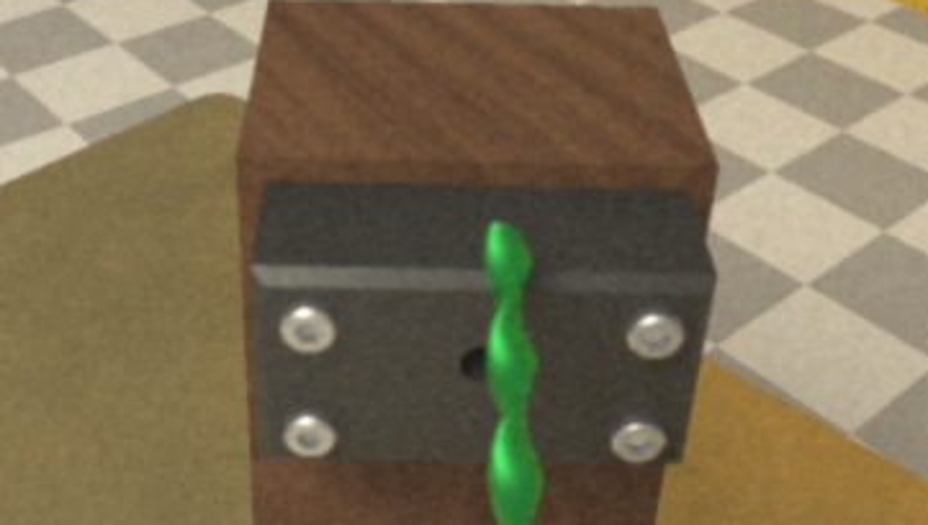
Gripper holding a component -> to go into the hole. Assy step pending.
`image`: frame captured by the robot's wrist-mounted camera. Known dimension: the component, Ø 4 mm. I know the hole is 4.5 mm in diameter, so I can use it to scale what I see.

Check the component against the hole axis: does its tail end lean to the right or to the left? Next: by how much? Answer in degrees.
Left, 3°
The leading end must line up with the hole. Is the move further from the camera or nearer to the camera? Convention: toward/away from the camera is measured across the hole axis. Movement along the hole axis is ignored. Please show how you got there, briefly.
Leading end at (507, 234), hole at (483, 363)
Gap along the axis ≈ 1.5 mm
Pushed straight in, it lands at (505, 224)
Its miss has a component of 137.2 px nearer to the camera
Scale that way ≈ 8.53 px/mm
Offset = 137.2 / 8.53 = 16.1 mm
So: Further
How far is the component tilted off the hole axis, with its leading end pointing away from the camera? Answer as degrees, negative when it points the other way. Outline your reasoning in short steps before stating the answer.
Leading end at (507, 234)
20 mm back along its center line: (514, 442)
If it were straight, that would be at (526, 396)
The difference has a component of 52.5 px further from the camera
At about 9.75 px/mm, that's 52.5 / 9.75 = 5.4 mm
Its tail end leans asin(5.4 / 20) = 16° that way, so its leading end points nearer to the camera
So: -16
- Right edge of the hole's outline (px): (506, 361)
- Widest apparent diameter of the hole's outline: 47 px
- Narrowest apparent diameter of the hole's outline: 36 px
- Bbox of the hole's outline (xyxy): [459, 345, 506, 381]
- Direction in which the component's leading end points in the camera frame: [0.02, -0.72, 0.69]
